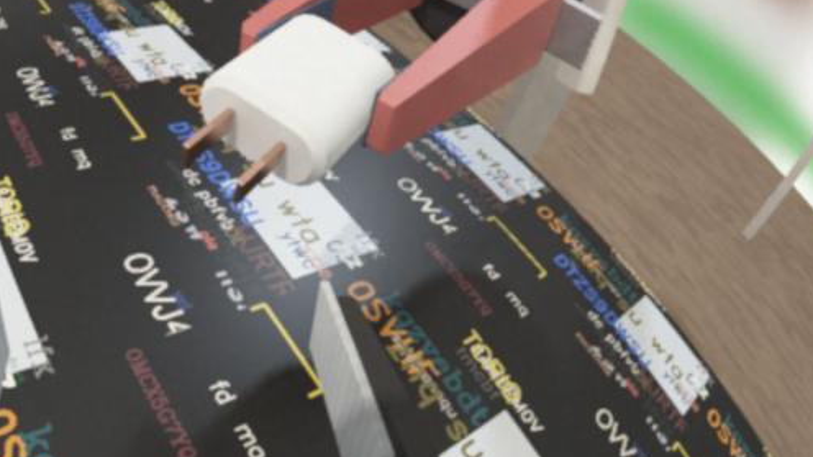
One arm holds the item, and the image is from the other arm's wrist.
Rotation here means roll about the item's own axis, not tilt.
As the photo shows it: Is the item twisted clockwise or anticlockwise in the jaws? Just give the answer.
clockwise
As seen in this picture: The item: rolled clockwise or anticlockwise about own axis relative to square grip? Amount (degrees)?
clockwise, 9°
